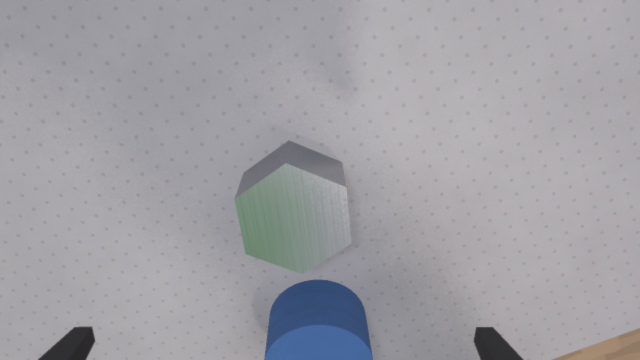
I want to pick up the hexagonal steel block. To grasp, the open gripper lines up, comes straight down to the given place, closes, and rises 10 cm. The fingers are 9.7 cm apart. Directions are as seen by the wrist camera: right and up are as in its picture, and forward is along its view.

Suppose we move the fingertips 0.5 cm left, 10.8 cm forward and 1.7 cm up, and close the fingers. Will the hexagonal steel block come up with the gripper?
Yes

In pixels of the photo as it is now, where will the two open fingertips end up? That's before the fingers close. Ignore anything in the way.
[191, 225] and [390, 226]

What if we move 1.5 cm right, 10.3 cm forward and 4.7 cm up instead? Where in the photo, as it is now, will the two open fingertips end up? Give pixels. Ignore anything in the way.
[232, 162] and [435, 164]

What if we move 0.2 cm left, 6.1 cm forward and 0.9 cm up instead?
[164, 258] and [416, 259]

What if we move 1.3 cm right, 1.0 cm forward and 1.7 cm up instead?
[158, 259] and [508, 260]
